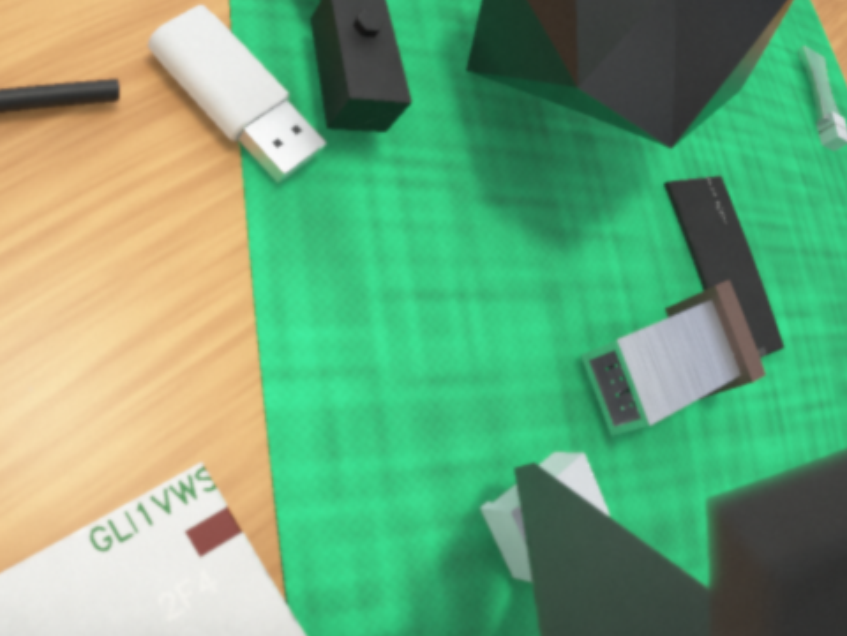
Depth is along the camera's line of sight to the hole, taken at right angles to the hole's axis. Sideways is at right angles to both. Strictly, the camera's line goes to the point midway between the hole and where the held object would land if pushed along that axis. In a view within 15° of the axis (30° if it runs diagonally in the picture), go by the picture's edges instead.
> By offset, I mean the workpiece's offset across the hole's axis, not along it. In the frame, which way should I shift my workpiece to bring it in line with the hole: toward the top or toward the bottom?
top

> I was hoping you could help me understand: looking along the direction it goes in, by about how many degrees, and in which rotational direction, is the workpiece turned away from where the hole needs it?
11° clockwise

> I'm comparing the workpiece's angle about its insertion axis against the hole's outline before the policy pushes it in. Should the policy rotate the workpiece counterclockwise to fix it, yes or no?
Yes.

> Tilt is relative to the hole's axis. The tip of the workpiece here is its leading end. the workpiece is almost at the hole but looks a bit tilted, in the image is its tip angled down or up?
its tip is angled up.

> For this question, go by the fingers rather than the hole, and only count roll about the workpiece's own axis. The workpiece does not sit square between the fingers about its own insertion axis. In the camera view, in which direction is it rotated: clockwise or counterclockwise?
Counterclockwise

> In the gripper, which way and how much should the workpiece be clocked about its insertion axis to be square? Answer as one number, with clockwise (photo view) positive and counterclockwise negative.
13°

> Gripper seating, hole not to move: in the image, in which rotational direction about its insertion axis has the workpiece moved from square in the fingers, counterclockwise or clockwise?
Counterclockwise
